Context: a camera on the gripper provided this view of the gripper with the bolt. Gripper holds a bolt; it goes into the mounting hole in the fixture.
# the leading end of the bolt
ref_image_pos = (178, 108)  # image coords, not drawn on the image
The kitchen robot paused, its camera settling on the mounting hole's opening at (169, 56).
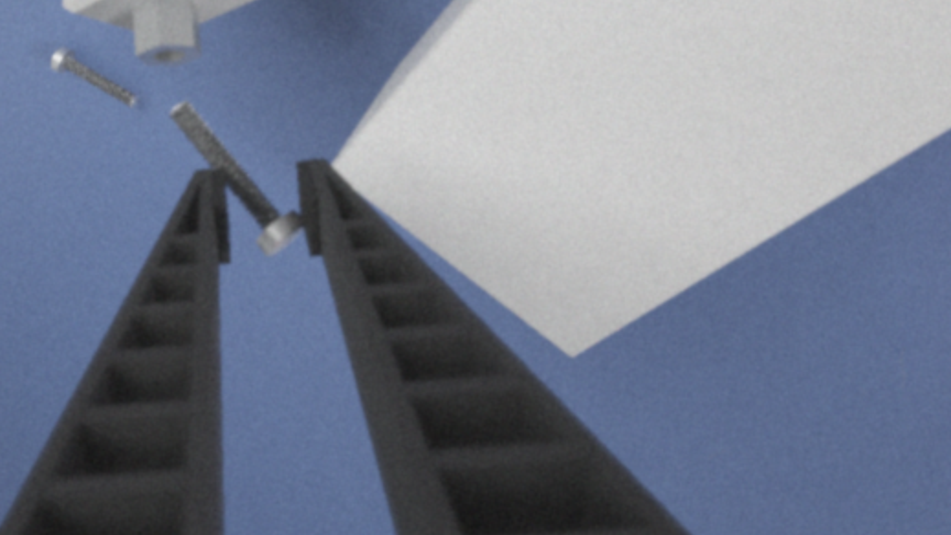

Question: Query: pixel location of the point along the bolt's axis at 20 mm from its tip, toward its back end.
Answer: (242, 186)
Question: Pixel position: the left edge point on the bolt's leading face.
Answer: (168, 115)
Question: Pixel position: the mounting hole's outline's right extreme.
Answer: (185, 54)
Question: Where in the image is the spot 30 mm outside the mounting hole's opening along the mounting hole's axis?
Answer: (180, 205)
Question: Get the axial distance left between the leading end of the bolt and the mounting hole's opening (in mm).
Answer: 11.0
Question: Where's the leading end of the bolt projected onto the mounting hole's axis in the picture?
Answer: (173, 108)
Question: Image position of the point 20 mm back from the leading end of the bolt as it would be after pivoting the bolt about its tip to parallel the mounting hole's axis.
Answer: (186, 210)
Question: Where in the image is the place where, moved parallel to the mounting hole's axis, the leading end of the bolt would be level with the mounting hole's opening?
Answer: (174, 56)
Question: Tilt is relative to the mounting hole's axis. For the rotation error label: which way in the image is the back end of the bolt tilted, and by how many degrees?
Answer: Right, 33°
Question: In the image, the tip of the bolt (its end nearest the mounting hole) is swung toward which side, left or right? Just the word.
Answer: left
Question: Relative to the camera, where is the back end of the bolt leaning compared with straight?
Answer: Toward the camera
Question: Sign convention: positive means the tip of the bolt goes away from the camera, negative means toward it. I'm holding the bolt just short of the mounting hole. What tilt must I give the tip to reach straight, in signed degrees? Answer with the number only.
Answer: -7
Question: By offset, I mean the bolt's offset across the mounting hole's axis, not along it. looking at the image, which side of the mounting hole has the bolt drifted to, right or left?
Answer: right
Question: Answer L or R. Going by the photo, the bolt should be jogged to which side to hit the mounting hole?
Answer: L
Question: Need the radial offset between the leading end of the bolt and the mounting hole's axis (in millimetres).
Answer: 1.2
